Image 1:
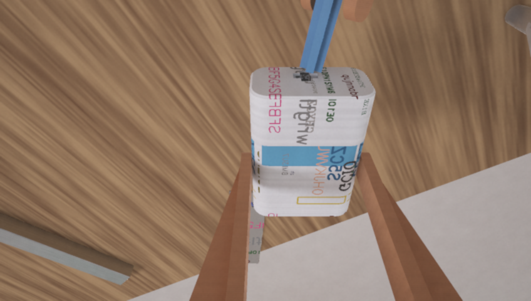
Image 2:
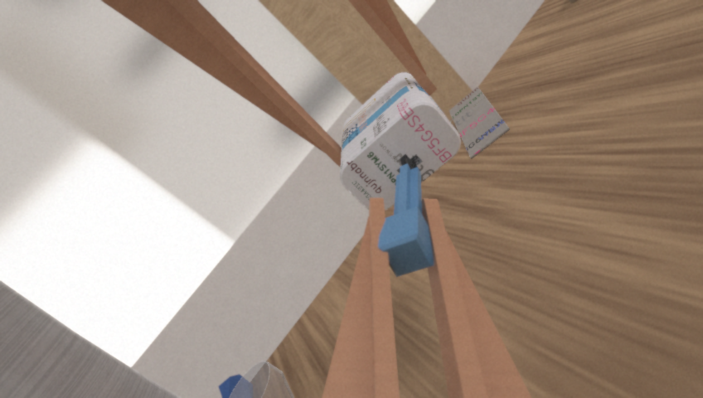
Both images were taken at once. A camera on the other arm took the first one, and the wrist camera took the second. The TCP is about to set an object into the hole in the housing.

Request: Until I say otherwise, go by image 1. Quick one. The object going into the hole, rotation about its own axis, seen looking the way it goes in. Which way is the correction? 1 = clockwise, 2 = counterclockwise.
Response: 2
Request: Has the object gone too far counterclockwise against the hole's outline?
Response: No
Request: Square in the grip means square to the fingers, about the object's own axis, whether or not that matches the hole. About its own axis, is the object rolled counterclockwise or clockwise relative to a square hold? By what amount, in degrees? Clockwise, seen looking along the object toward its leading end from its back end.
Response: Counterclockwise, 30°
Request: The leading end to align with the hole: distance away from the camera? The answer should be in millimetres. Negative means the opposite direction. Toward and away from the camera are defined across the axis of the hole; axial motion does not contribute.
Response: -1.7
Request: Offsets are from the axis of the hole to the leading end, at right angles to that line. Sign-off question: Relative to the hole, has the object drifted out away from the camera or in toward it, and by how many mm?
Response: Out away from the camera, 1.7 mm
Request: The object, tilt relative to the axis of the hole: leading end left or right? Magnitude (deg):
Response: Left, 9°
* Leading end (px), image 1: (310, 68)
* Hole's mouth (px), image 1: (305, 75)
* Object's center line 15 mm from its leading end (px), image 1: (321, 29)
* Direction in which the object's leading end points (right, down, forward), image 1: [-0.16, 0.77, 0.62]
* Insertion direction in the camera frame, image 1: [0.00, 0.78, 0.62]
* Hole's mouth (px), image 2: (409, 165)
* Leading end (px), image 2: (408, 174)
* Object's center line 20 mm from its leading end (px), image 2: (408, 202)
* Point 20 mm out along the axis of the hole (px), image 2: (416, 187)
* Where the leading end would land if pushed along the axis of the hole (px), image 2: (407, 171)
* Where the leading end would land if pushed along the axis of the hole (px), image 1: (310, 74)
